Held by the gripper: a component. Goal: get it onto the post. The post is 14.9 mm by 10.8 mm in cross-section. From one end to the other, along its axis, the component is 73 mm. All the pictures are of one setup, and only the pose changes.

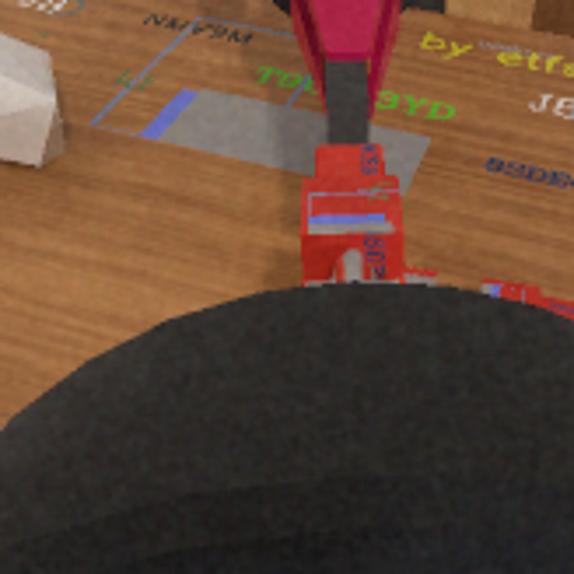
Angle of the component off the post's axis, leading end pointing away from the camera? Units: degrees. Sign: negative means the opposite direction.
0
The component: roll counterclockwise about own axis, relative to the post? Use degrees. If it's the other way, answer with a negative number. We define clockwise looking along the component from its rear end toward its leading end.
0
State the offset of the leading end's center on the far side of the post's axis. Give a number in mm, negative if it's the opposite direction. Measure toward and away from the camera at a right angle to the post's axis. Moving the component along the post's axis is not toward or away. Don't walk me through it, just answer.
0.0
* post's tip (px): (348, 125)

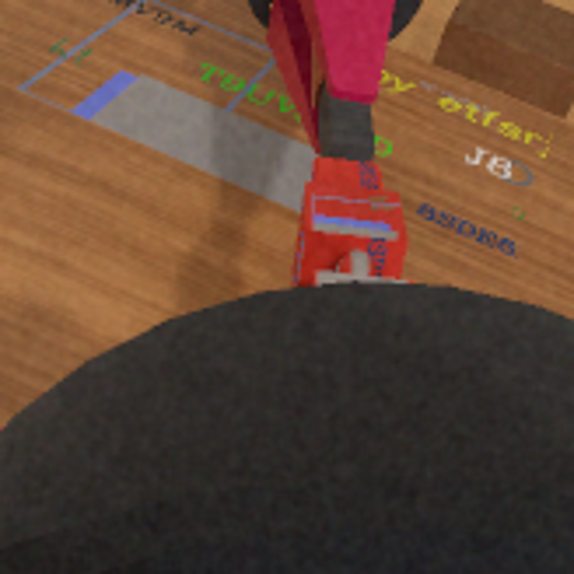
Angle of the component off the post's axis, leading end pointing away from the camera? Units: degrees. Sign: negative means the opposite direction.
5
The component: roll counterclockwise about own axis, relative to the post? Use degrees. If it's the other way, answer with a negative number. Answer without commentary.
3
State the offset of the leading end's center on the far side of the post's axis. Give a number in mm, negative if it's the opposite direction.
-0.6
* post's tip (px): (347, 170)

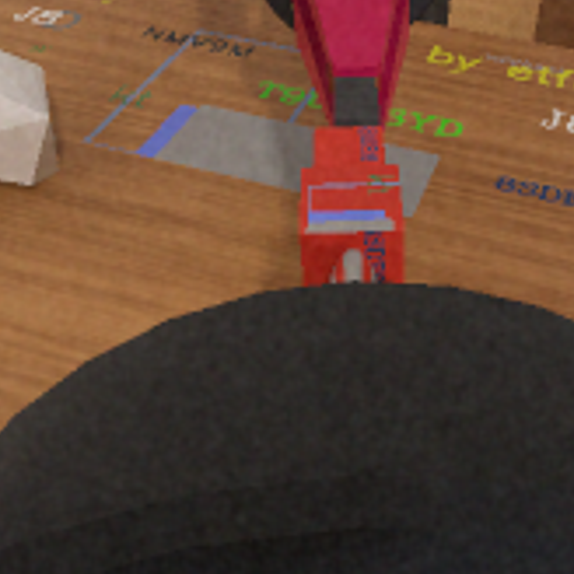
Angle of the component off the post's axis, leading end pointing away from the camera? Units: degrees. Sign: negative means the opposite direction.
-7
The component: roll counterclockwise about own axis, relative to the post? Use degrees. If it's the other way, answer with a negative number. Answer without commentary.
0
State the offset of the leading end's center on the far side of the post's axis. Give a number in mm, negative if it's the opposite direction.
-0.8
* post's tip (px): (357, 147)

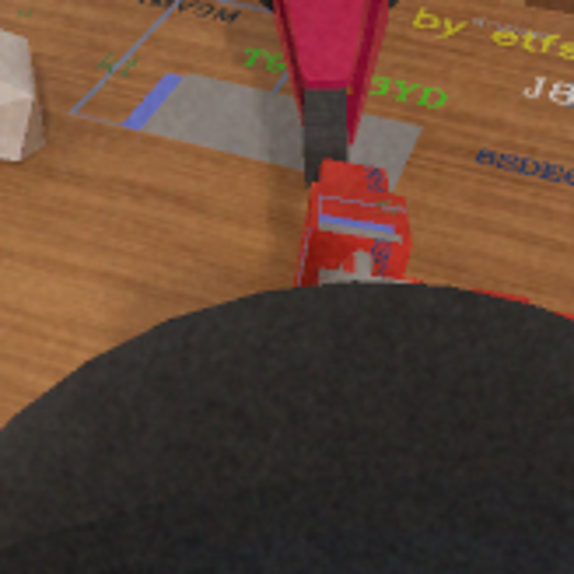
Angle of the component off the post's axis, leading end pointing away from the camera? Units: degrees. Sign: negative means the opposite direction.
10
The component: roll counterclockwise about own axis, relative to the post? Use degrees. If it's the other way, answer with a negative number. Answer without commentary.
-13
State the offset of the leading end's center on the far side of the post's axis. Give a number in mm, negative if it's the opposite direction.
2.2
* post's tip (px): (326, 162)

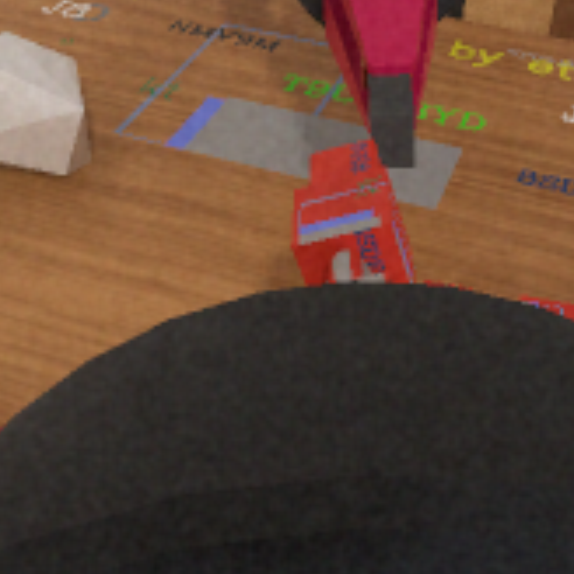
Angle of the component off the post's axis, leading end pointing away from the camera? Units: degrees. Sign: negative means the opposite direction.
0
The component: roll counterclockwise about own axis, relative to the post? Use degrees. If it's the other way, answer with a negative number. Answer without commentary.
14
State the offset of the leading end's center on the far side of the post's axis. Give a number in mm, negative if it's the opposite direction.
0.2
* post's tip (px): (393, 142)

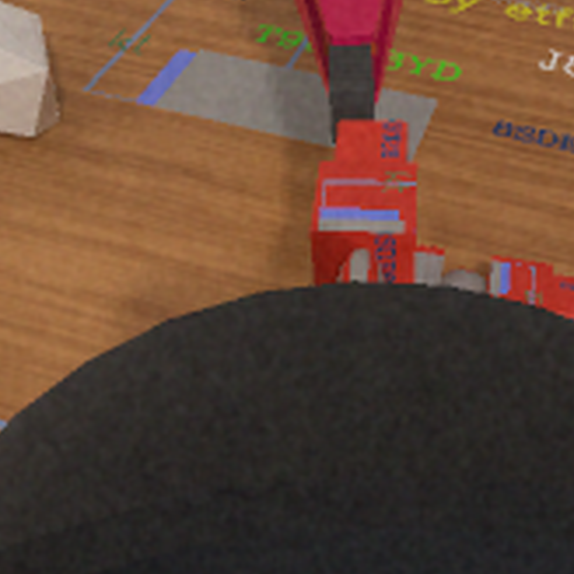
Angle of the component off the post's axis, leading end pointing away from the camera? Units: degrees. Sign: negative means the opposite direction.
-4
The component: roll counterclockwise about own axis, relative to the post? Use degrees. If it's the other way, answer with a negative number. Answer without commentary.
-1
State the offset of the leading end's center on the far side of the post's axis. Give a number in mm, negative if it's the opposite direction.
-0.1
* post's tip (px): (352, 117)

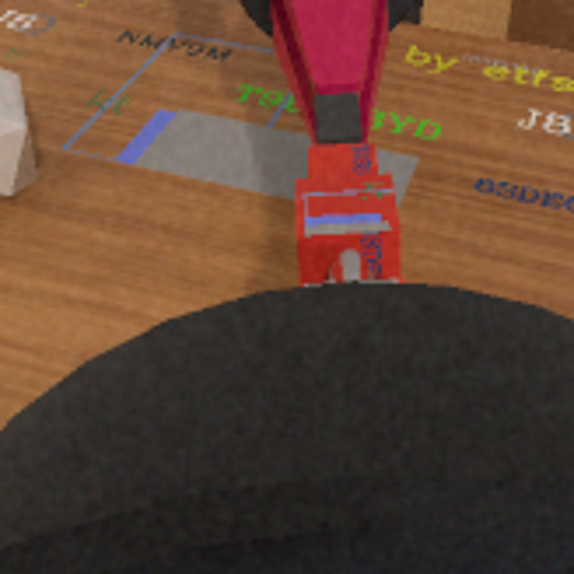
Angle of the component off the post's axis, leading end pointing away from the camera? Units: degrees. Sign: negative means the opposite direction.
0
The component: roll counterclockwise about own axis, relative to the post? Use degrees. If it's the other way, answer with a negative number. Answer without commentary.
0
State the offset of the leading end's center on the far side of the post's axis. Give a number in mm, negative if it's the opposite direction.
0.0
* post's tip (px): (340, 165)

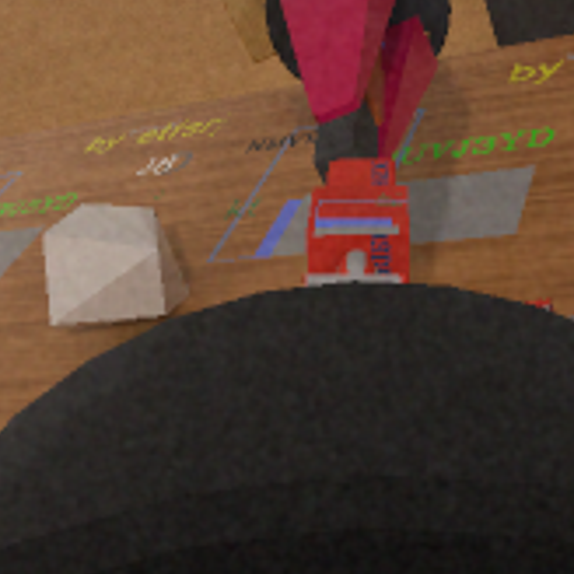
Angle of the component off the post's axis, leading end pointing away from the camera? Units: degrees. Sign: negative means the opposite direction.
-1
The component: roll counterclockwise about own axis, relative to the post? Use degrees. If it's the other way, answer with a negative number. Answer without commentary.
-22
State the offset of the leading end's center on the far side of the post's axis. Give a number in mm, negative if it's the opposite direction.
-1.5
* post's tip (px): (345, 179)
